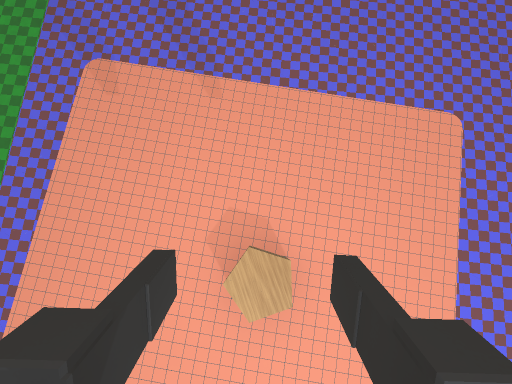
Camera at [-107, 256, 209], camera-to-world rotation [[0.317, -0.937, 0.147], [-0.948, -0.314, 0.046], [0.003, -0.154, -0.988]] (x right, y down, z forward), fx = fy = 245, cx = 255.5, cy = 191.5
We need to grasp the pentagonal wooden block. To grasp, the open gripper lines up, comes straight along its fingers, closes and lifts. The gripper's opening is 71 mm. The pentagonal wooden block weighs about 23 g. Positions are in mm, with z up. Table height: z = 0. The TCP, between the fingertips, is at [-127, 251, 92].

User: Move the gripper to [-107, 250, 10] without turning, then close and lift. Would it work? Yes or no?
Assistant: No

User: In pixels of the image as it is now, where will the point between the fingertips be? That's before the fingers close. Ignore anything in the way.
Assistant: [262, 231]

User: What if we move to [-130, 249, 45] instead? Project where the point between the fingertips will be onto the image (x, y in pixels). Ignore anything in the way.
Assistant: [254, 267]

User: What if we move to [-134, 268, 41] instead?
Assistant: [225, 262]
